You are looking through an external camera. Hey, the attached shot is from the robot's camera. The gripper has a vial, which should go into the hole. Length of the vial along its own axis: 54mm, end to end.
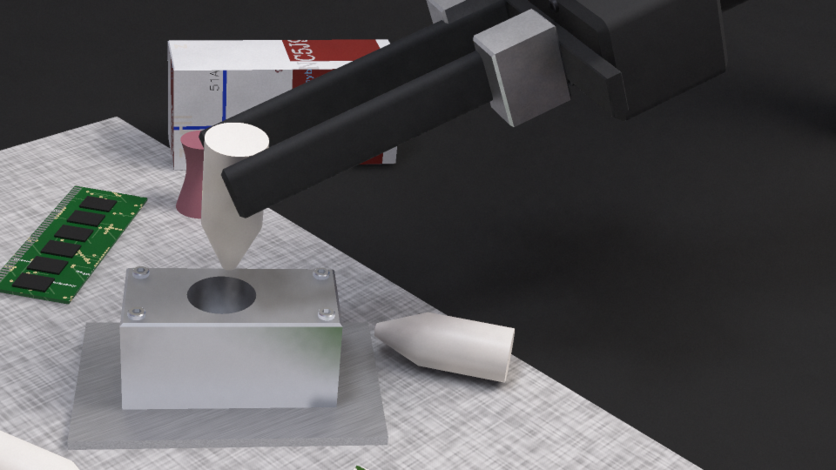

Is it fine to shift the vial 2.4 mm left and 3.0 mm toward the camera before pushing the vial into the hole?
Not yet. Swing the vial's top 6 degrees away from the camera, pivoting on its tip. Then make that move, and guide it straight in.
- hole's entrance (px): (221, 294)
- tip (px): (229, 265)
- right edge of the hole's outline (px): (256, 295)
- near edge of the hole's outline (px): (221, 313)
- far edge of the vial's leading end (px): (229, 261)
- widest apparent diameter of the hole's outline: 69 px
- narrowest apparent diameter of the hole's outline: 37 px
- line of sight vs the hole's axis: 57 degrees
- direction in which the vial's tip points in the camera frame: [-0.14, 0.81, 0.58]
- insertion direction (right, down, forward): [-0.09, 0.86, 0.50]
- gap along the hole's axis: 10.6 mm
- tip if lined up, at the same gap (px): (222, 270)
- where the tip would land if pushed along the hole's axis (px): (228, 290)
